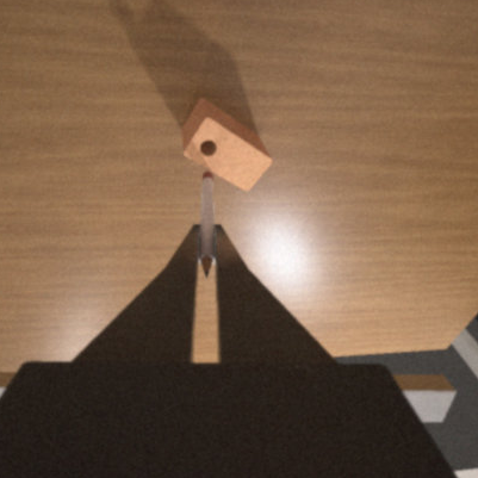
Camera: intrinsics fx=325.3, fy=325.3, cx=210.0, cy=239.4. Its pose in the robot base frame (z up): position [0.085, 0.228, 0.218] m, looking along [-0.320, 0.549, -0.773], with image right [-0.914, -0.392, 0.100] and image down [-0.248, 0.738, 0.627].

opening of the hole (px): (208, 148)
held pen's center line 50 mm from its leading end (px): (207, 212)
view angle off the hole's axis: 24 degrees
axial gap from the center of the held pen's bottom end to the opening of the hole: 0.5 mm
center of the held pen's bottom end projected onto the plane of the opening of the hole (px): (207, 175)
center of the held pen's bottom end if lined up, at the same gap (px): (208, 148)
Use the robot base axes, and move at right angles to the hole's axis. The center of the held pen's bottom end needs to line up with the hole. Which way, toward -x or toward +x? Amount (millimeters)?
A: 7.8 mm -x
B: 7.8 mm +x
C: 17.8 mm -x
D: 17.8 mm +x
B
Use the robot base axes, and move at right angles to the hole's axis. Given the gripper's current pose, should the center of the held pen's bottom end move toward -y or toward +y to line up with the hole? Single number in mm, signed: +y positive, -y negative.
-19.2
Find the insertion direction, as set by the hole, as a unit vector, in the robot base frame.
[0.00, 0.00, -1.00]
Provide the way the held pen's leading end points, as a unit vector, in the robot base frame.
[-0.11, 0.00, -0.99]
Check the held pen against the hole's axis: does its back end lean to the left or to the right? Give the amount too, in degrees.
left, 5 degrees
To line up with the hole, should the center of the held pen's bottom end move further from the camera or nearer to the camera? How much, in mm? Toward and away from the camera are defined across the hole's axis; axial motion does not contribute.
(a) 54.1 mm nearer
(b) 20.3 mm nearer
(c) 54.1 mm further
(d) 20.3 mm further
b
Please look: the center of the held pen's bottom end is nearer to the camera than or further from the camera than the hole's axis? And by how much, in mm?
further, 20.3 mm
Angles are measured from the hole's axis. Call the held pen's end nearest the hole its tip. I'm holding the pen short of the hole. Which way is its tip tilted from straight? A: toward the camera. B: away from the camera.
B
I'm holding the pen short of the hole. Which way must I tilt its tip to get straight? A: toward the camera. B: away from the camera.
A
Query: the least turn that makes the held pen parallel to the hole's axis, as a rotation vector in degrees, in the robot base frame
[0, -6, 0]
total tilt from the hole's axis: 6 degrees
